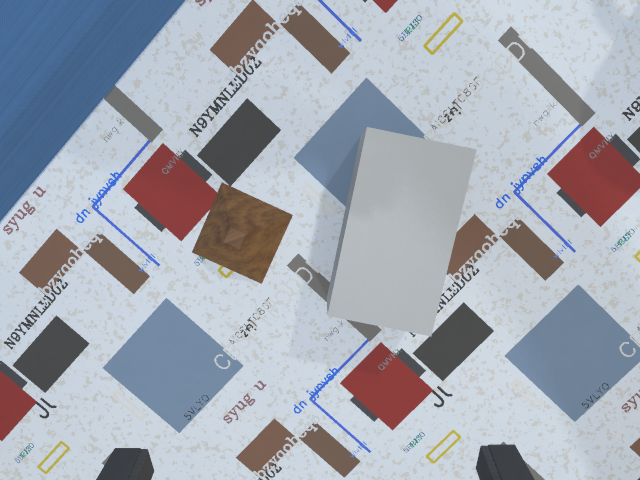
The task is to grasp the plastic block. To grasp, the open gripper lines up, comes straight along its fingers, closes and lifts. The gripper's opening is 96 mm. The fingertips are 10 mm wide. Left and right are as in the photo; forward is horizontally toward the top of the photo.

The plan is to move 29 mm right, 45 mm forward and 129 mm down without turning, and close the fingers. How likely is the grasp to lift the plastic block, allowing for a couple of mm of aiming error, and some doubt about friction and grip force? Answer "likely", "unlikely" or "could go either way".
likely

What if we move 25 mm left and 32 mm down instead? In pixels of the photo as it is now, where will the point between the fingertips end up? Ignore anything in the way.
(247, 402)

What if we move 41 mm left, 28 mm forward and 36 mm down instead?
(204, 327)

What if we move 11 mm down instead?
(314, 436)

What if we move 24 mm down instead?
(315, 415)

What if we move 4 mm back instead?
(314, 469)

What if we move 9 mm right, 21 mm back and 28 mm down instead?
(340, 464)

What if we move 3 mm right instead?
(324, 457)
